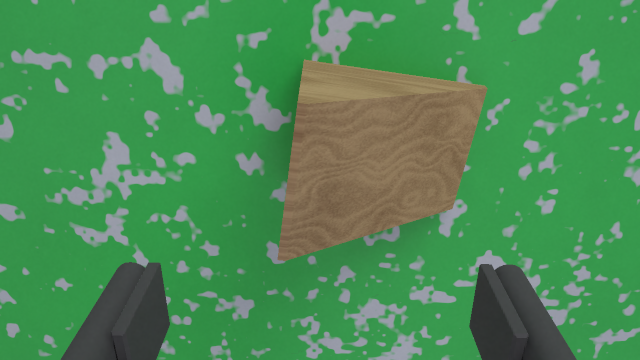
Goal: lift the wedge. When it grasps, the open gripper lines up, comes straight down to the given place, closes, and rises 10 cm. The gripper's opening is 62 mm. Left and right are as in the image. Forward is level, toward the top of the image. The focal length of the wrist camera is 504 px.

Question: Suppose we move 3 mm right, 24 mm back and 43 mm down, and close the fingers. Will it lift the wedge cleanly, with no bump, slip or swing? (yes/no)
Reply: no

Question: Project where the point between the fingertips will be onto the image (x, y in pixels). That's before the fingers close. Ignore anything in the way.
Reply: (330, 267)

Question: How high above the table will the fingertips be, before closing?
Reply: 29 mm

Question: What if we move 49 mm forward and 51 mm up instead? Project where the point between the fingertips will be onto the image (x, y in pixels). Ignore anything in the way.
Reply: (317, 189)

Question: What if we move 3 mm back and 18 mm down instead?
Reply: (320, 255)

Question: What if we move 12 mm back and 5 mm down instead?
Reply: (319, 323)
